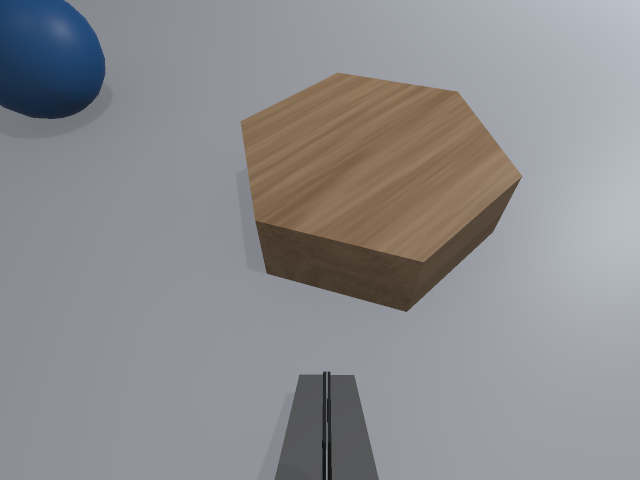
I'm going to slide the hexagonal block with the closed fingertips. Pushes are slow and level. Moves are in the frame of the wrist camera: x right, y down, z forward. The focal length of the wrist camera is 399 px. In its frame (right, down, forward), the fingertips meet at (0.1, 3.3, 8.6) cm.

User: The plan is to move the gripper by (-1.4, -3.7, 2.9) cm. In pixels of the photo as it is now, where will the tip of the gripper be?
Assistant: (274, 226)

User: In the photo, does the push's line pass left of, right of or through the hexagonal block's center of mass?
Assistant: Left of it

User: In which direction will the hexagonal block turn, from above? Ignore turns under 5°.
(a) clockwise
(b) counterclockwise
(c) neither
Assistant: a
